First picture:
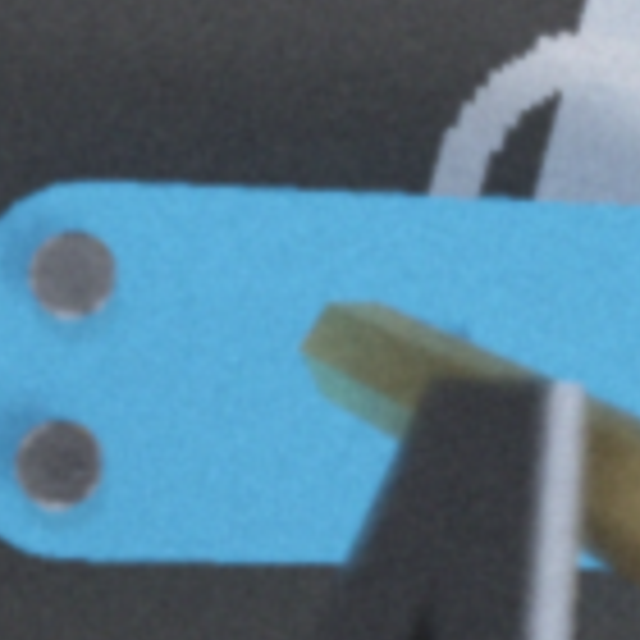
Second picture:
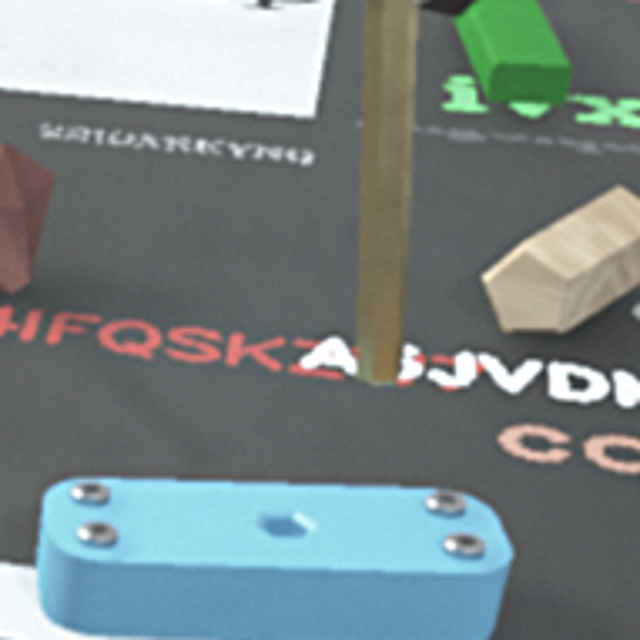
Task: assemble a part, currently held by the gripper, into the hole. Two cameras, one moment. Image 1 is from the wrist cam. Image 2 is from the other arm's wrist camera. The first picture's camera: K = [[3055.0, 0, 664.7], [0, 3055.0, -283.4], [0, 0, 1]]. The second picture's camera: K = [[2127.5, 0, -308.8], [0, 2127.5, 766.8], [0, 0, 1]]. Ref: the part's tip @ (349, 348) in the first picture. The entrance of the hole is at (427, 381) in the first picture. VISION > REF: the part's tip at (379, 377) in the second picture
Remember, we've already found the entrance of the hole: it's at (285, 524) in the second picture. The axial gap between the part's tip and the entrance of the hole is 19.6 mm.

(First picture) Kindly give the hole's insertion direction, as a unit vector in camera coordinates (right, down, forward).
[-0.22, 0.16, 0.96]
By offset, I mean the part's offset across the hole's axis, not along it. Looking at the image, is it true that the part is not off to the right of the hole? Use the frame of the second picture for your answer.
No
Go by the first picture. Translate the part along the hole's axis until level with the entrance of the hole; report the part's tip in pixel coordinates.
(306, 333)
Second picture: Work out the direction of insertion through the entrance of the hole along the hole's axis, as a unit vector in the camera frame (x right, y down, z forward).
[0.00, 0.81, 0.59]
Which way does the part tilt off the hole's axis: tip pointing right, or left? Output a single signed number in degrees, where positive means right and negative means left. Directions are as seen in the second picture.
9
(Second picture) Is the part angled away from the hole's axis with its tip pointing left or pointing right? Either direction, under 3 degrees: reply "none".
Right
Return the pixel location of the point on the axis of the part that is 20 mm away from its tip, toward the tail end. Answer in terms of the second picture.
(385, 195)
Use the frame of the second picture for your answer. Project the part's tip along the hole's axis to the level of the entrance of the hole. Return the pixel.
(347, 536)
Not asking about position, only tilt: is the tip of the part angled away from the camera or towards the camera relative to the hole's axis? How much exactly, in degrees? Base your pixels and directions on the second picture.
Towards, 3 degrees
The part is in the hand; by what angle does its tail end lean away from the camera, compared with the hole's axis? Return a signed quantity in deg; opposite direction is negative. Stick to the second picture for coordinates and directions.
3
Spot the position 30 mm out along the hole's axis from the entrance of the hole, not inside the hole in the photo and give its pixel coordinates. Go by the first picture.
(523, 415)
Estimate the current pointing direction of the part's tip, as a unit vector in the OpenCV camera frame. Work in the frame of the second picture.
[0.13, 0.85, 0.51]
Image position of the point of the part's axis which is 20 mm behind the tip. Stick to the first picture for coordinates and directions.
(471, 411)
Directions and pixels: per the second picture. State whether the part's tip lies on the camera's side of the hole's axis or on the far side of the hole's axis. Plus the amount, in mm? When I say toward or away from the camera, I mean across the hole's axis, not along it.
Camera's side, 0.5 mm
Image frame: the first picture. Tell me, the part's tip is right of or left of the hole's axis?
Left
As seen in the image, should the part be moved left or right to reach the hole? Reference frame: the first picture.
Right
